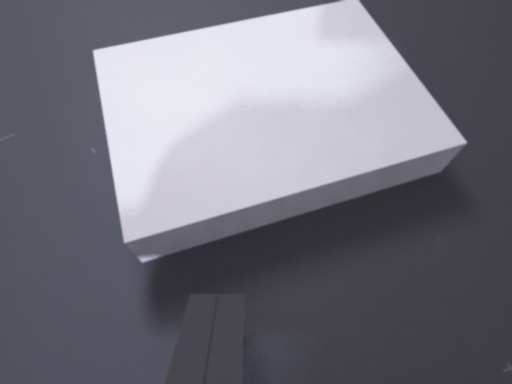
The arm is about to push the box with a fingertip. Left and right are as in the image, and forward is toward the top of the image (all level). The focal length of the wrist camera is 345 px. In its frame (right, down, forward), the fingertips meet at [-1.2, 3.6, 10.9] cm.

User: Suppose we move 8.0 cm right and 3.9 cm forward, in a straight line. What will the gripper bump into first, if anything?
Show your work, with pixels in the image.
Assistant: Path of the gripper's tip: [218, 304] to [437, 196]
Height above the table: 0.8 cm to 0.8 cm
Nothing is in the way.
Answer: Nothing

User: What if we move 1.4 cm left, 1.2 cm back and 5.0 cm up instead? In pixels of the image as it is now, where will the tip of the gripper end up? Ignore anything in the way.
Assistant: [108, 323]
